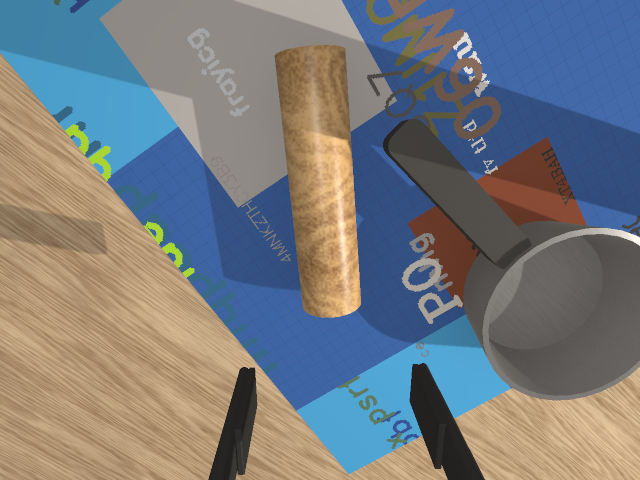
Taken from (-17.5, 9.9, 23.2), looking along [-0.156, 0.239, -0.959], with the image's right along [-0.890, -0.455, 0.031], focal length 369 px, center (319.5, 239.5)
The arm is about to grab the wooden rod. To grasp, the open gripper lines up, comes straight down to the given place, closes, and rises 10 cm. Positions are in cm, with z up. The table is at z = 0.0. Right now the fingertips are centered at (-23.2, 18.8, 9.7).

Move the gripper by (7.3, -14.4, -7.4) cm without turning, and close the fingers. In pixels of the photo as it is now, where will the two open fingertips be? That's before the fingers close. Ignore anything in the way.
(261, 14) and (395, 14)

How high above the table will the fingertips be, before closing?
2.3 cm

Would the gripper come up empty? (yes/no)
yes

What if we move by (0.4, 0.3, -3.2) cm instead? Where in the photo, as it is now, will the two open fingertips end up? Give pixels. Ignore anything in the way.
(254, 346) and (383, 344)

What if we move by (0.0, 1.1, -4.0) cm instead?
(257, 353) and (380, 351)

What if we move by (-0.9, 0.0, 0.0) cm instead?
(275, 393) and (427, 390)

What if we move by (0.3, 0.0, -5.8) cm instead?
(265, 317) and (379, 315)

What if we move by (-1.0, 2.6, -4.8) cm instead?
(264, 371) and (380, 369)

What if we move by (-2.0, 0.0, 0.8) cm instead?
(298, 416) and (456, 412)
